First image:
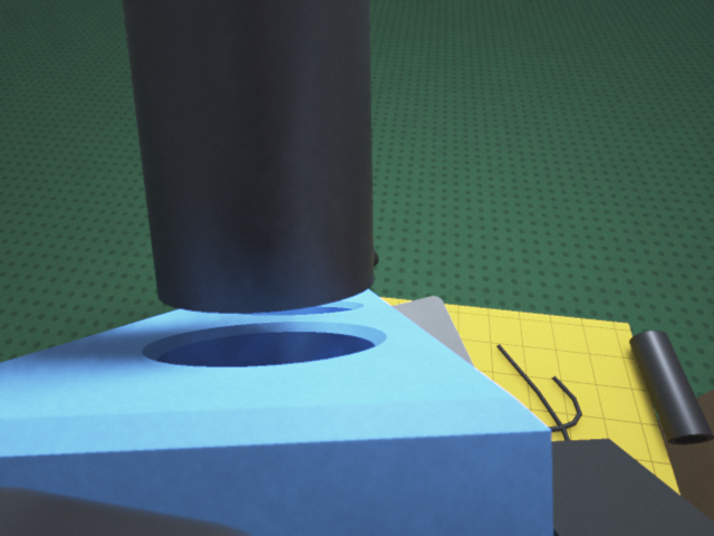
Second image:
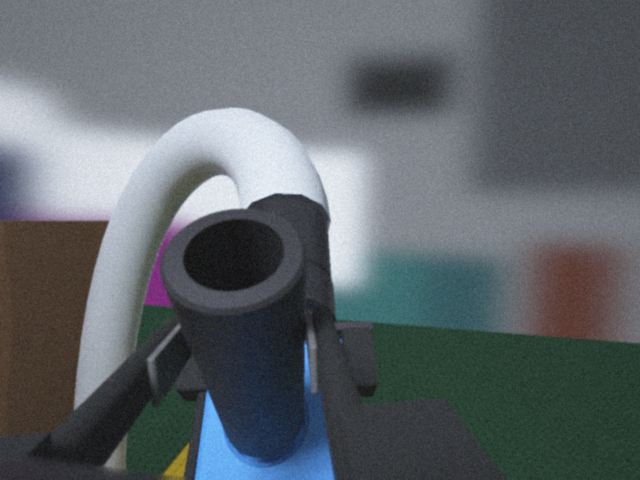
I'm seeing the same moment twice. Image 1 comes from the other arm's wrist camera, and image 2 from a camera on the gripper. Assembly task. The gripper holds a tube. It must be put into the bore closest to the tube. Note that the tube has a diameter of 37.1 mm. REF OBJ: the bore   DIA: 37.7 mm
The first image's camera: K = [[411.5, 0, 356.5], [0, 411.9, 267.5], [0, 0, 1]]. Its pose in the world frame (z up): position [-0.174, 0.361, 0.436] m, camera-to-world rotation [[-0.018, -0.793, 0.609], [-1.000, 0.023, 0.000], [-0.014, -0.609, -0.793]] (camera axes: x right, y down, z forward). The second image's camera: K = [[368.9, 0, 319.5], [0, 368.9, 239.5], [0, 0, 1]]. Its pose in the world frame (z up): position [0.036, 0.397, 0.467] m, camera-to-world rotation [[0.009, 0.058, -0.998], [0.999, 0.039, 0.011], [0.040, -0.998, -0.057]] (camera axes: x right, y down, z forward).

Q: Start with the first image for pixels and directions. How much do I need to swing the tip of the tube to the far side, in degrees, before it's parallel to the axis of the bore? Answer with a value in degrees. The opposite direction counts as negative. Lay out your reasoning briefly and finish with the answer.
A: If it were straight, the tube would be seen about 88° from end-on
It's seen about 77° from end-on
Its tail end leans 88 - 77 = 11° to the near side, so its tip points to the far side
Answer: -11
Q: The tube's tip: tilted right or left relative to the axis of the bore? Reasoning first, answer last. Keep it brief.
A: Tip at [271, 282]
30 mm back along its center line: [259, 106]
If it were straight, that would be at [267, 114]
The difference has a component of 6.8 px left
At about 5.95 px/mm, that's 6.8 / 5.95 = 1.1 mm
Its tail end leans asin(1.1 / 30) = 2° that way, so its tip points right
Answer: Right
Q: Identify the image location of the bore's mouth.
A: [271, 338]
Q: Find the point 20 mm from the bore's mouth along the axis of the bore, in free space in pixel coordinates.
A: [268, 227]
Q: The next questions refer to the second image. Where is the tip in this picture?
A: [264, 413]
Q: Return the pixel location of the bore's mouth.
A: [266, 417]
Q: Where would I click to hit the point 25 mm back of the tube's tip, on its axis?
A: [259, 390]
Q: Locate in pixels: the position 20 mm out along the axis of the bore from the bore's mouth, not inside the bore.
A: [262, 409]
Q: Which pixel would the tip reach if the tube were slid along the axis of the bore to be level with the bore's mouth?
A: [265, 417]
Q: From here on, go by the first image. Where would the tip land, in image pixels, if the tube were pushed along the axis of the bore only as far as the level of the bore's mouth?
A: [272, 338]
